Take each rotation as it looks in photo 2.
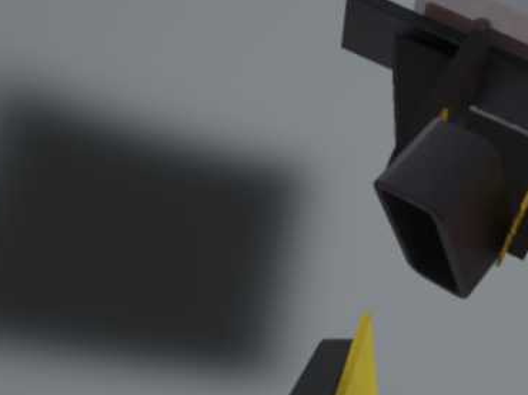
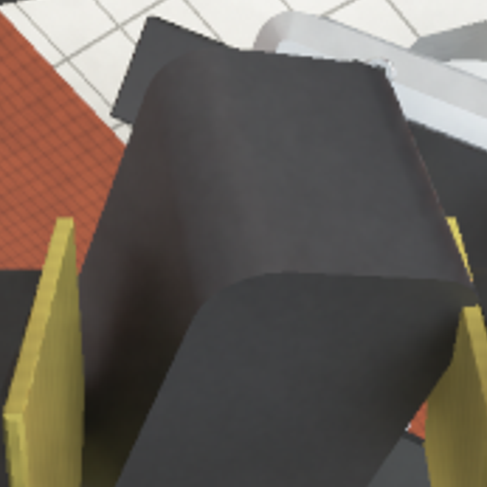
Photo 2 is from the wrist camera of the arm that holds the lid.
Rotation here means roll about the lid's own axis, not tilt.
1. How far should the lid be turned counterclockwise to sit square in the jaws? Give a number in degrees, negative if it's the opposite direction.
19
